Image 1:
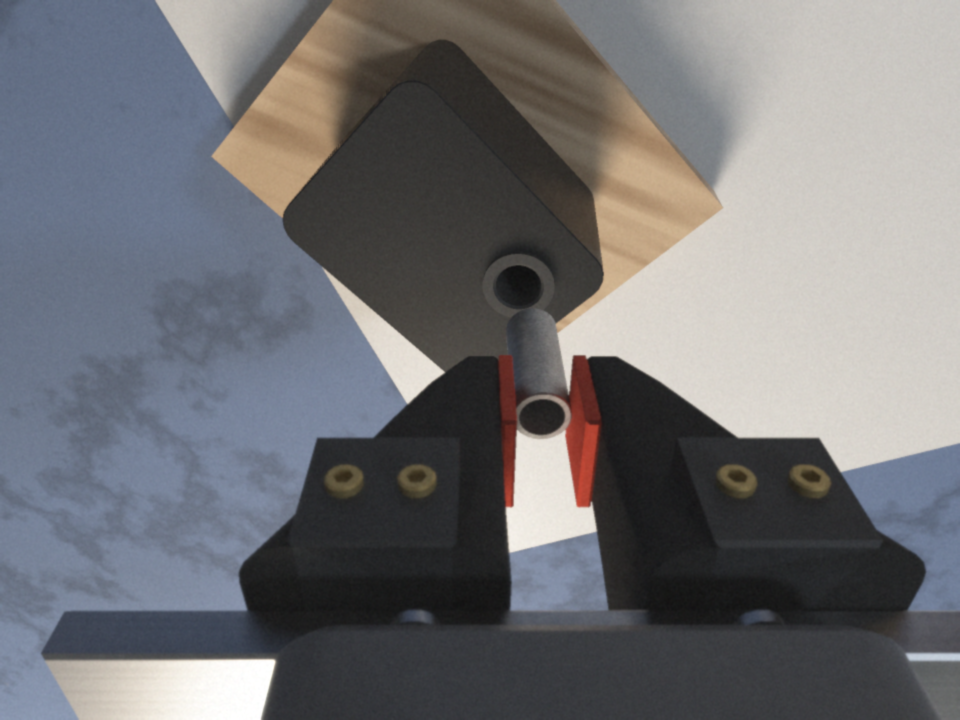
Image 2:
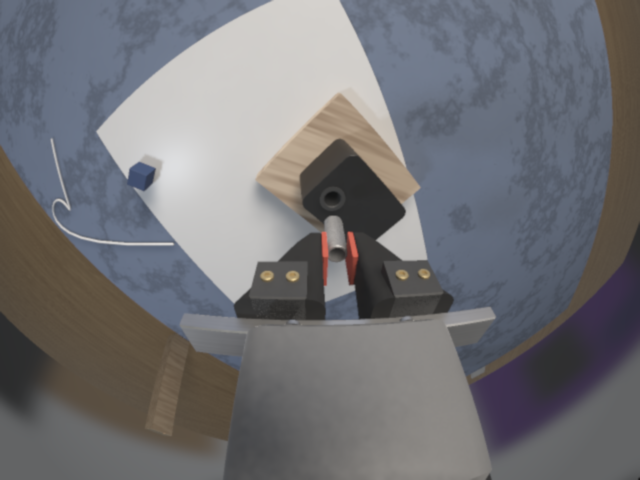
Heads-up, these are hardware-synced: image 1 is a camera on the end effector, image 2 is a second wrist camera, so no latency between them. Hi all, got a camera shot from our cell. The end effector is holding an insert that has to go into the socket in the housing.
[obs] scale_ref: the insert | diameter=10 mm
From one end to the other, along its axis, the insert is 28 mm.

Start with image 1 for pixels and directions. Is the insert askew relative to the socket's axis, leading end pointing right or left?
Left

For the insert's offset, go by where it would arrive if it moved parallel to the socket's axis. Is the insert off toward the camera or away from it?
toward

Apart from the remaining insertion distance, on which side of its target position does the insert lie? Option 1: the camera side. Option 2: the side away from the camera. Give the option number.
1

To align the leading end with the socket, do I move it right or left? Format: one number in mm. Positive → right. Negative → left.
-3

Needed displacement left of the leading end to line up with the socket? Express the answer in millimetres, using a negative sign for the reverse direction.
+3

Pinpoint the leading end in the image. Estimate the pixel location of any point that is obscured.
(531, 330)

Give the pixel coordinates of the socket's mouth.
(518, 287)

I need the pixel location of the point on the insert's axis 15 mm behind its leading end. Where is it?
(536, 373)

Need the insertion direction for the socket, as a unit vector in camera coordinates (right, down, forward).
[0.09, -0.56, 0.82]

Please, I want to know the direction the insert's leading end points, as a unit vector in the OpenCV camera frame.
[0.00, -0.57, 0.83]

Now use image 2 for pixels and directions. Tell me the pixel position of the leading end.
(333, 223)

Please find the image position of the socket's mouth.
(332, 199)

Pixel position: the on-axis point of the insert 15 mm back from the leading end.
(335, 238)

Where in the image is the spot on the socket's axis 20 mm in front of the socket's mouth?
(338, 214)

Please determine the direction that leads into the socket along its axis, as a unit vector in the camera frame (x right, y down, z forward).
[-0.09, -0.56, 0.82]

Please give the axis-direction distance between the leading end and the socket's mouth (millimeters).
24

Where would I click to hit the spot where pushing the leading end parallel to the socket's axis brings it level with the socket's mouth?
(327, 203)

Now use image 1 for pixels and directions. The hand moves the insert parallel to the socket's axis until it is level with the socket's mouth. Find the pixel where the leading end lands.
(533, 275)
